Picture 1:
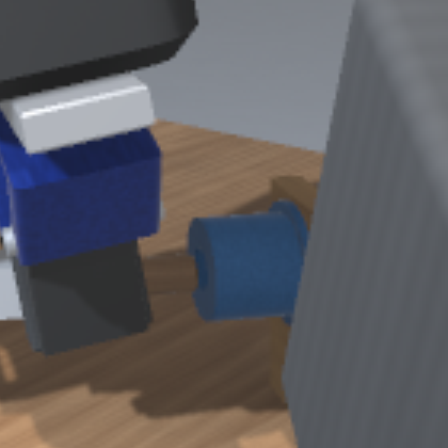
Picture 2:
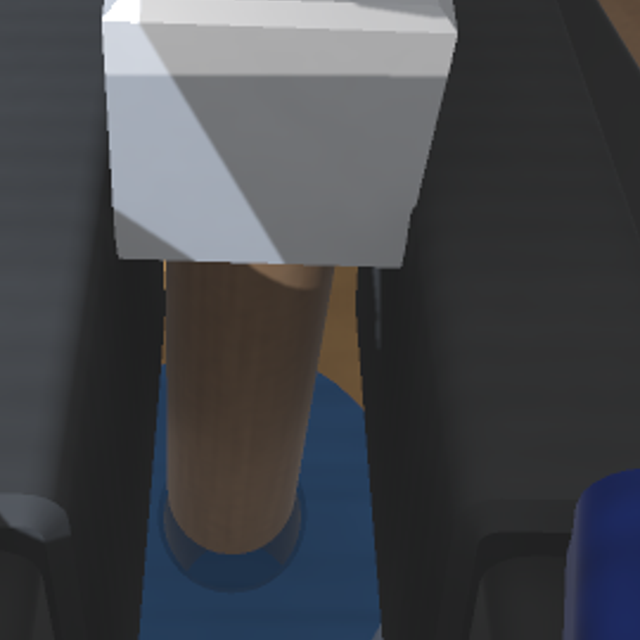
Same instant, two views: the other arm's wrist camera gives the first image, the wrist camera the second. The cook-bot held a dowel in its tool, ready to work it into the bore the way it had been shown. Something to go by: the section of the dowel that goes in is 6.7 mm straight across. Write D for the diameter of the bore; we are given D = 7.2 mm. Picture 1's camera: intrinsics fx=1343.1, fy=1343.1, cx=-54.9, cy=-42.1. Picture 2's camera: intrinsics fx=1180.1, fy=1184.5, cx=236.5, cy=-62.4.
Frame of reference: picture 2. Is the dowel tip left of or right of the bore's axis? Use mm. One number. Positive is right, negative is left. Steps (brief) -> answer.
Tip at [231, 490], bore at [232, 511]
Gap along the axis ≈ 1.2 mm
Pushed straight in, it lands at [231, 499]
Its miss has a component of 0.1 px left
Scale that way ≈ 18.91 px/mm
Offset = 0.1 / 18.91 = 0.0 mm
=> 0.0
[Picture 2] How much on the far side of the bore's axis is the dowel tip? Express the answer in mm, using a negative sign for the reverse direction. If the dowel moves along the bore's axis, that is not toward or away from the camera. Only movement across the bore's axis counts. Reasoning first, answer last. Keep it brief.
Picture 2: tip at [231, 490], bore at [232, 511]
Picture 1: tip at [194, 273], bore at [201, 269]
Let g be the gap along the axis, d the offset away from picture 2's camera, and s the offset to the right in picture 2
s ≈ 0.0 mm
In picture 2 it looks 1.0 mm out along the axis: 0.35 g + 0.94 d = 1.0
In picture 1 it looks 1.2 mm out along the axis: 0.96 g + 0.08 d + 0.26 s = 1.2
Solving: g = 1.2 mm, d = 0.6 mm
=> 0.6
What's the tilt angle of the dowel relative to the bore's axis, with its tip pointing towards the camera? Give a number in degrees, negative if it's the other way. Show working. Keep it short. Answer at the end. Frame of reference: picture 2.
If it were straight, the dowel would be seen about 22° from end-on
It's seen about 22° from end-on
Its back end leans 22 - 22 = 0°
=> 0
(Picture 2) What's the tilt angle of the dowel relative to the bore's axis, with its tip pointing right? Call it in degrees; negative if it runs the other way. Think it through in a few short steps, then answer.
Tip at [231, 490]
30 mm back along its center line: [259, 139]
If it were straight, that would be at [216, 141]
The difference has a component of 43.0 px right
At about 28.61 px/mm, that's 43.0 / 28.61 = 1.5 mm
Its back end leans asin(1.5 / 30) = 3° that way, so its tip points left
=> -3
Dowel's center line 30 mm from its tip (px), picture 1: [28, 282]
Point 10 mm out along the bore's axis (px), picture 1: [146, 273]
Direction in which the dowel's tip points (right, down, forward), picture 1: [1.00, -0.04, 0.05]
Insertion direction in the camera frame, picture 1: [0.99, -0.05, 0.10]
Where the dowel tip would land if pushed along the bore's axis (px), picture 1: [201, 272]
